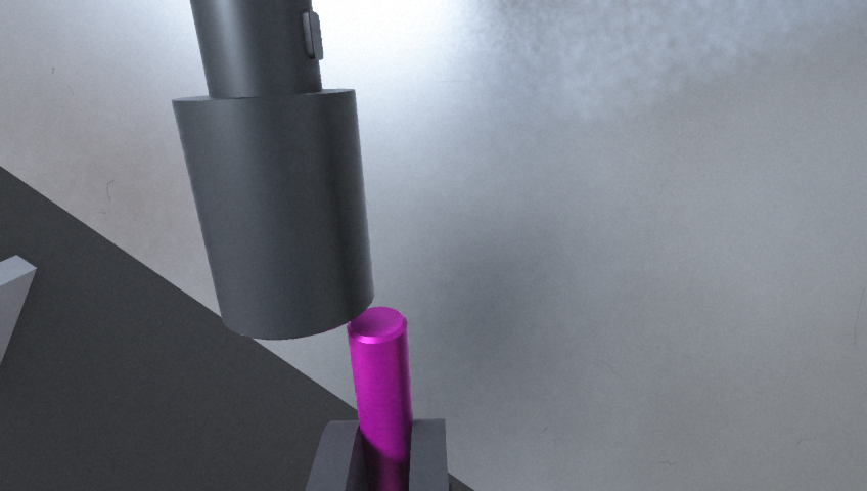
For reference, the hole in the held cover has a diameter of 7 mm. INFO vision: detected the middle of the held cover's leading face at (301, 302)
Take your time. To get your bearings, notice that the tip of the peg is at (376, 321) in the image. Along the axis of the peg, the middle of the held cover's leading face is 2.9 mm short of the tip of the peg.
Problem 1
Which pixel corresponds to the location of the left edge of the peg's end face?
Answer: (350, 325)
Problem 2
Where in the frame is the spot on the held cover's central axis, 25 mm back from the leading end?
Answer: (259, 39)
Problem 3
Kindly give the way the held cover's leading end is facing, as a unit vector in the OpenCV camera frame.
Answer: [0.04, 0.93, 0.36]
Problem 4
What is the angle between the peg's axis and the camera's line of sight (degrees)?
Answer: 55°
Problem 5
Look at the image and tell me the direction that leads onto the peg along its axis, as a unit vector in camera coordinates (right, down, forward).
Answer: [0.03, 0.89, 0.46]
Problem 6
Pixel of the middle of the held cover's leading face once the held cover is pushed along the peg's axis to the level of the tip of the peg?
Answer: (305, 324)
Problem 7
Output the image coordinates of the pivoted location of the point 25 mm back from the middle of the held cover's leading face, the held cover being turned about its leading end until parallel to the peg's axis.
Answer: (253, 39)
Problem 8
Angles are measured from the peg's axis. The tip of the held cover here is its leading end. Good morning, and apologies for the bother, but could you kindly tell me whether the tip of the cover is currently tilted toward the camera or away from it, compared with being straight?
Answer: Toward
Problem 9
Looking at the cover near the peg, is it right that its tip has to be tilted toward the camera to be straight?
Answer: No
